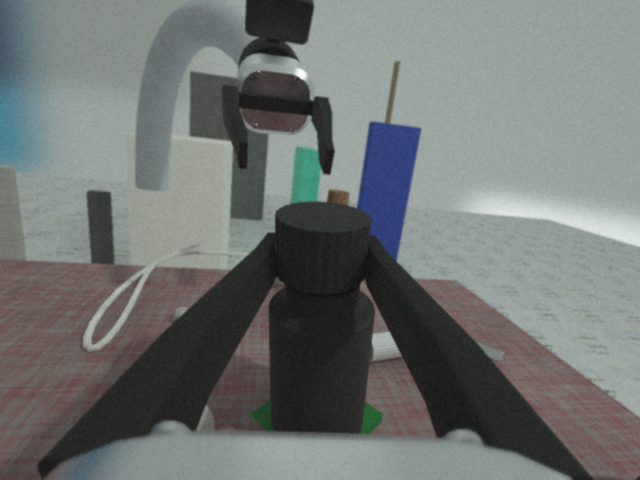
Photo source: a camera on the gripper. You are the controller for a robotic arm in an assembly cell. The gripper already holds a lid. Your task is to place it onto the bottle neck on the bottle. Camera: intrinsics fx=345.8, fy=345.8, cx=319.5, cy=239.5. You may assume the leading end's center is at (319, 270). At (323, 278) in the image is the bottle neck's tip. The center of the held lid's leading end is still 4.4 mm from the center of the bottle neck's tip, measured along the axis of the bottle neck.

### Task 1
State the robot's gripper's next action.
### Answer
Shift the lid 1.6 mm right and 1.6 mm away from the camera. Then push it straight on.
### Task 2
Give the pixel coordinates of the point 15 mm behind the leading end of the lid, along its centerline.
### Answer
(322, 238)
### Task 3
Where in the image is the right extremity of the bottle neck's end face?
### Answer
(358, 279)
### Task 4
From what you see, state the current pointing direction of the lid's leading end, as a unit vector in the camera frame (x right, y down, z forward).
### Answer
[-0.06, 0.92, 0.38]
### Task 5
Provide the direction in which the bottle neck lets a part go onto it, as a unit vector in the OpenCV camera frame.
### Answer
[-0.04, 0.93, 0.36]
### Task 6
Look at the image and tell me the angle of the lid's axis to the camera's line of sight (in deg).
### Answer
63
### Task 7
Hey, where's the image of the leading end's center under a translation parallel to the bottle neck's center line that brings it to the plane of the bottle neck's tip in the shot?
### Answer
(319, 279)
